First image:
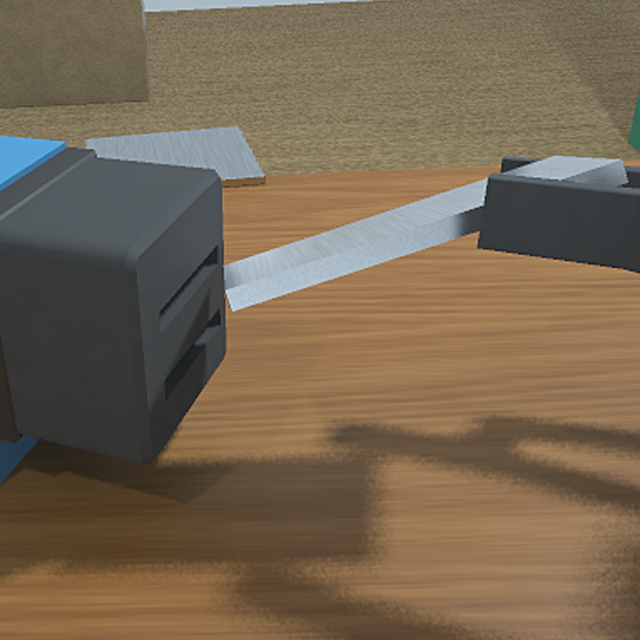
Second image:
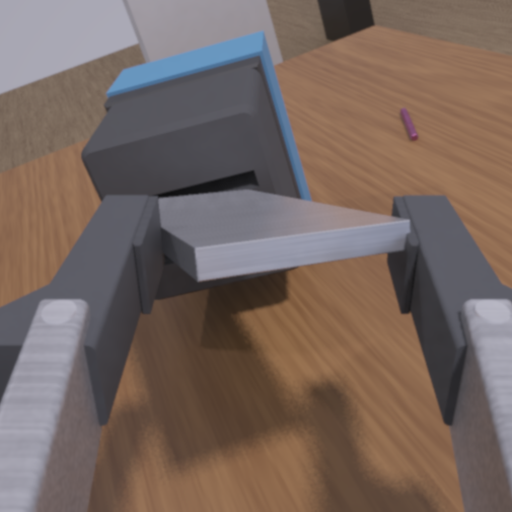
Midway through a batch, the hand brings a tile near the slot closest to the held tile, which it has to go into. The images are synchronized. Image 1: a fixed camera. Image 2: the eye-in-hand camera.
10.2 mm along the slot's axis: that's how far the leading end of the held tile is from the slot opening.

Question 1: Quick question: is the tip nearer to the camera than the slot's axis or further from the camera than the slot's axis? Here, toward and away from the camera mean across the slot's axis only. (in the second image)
Nearer
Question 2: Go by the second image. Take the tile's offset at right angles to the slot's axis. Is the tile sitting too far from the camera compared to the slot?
No
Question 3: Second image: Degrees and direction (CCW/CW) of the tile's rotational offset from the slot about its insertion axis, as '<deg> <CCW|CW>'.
15 CW
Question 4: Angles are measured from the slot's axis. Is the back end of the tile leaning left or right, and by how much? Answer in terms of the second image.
Right, 14°
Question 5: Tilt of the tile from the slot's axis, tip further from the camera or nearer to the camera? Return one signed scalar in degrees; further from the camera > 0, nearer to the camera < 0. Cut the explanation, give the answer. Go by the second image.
+28
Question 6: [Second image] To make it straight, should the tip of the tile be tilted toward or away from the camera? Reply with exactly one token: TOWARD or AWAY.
TOWARD
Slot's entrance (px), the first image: x=191, y=286
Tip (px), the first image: x=226, y=287
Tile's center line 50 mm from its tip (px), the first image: x=421, y=222
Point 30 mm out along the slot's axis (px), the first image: x=304, y=304
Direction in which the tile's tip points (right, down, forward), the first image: [-0.94, 0.31, 0.10]
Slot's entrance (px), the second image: x=197, y=193
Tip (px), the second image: x=187, y=204
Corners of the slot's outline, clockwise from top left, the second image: x=135, y=199, x=254, y=169, x=259, y=186, x=143, y=215
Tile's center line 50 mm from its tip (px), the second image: x=236, y=222
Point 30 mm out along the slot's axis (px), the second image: x=185, y=244
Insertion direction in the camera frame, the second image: [0.00, -0.49, 0.87]
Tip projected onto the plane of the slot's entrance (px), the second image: x=191, y=188
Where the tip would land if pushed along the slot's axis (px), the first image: x=188, y=281
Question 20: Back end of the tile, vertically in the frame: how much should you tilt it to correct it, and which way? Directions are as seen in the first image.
27°, down
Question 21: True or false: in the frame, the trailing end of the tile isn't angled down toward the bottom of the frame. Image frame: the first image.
True
